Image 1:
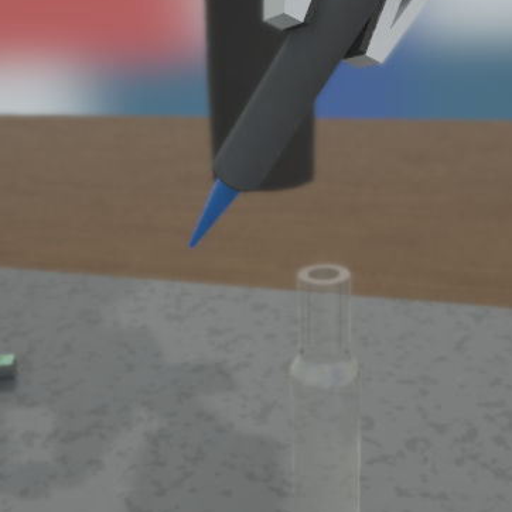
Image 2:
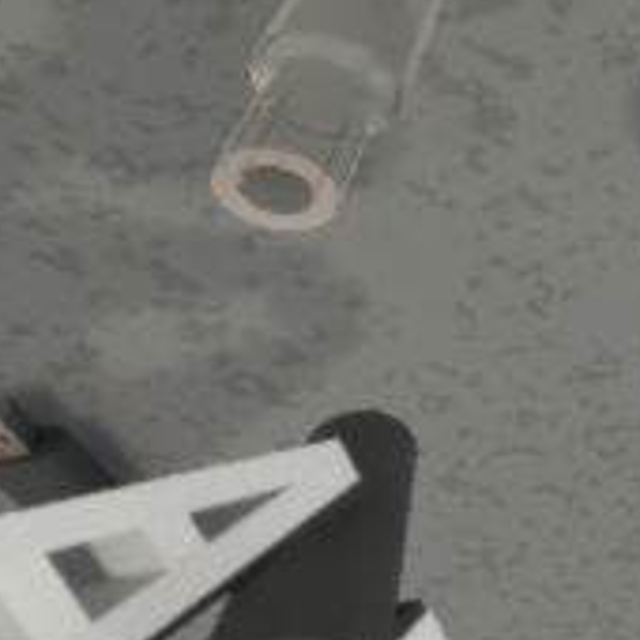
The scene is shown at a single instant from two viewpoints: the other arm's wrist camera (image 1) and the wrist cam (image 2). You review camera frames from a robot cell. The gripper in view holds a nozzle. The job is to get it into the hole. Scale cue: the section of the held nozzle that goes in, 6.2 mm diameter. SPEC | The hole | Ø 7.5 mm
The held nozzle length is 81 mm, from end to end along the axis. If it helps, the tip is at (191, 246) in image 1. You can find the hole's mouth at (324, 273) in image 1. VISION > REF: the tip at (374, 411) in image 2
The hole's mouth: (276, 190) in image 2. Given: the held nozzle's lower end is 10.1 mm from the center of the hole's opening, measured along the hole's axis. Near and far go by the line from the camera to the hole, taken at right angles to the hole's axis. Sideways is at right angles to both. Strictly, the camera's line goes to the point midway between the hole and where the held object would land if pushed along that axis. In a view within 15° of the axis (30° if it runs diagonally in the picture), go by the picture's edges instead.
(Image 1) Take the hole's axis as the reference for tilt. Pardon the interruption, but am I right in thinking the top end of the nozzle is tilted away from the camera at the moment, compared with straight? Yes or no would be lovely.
No
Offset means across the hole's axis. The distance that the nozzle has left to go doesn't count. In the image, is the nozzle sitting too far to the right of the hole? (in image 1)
No
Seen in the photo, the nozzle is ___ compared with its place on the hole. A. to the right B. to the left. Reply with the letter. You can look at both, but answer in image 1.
B
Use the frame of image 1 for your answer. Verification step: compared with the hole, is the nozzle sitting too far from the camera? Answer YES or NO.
NO
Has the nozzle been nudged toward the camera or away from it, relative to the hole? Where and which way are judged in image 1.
Toward it
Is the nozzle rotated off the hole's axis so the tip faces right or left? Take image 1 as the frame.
left
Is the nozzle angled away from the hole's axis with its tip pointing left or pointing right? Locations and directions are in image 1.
left
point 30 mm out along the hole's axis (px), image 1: (322, 147)
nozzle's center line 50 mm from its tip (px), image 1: (309, 56)
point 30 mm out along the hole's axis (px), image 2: (189, 367)
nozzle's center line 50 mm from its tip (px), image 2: (332, 547)
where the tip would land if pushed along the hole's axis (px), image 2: (389, 359)
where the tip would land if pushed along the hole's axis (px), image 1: (194, 287)
